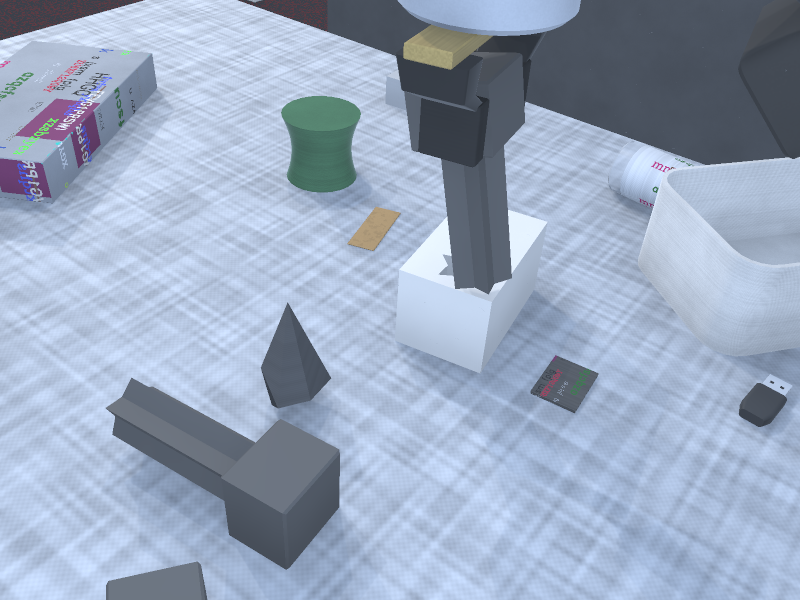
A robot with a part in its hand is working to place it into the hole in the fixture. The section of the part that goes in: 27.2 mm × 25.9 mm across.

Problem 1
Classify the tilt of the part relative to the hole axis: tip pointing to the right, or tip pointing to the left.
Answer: Right
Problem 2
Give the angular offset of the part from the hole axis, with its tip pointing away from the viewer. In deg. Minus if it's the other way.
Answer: -4
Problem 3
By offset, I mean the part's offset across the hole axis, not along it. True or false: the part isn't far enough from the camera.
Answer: True
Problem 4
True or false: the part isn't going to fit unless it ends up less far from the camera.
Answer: False
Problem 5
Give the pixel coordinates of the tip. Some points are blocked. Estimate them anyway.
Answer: [481, 278]
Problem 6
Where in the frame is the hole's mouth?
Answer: [464, 267]
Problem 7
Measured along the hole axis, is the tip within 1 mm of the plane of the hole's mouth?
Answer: No
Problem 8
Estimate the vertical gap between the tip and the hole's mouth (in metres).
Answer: 0.0099
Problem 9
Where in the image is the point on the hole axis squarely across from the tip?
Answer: [466, 251]
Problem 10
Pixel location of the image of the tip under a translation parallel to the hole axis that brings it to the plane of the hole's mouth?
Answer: [478, 295]
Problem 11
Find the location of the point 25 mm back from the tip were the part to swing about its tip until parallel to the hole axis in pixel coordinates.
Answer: [487, 234]
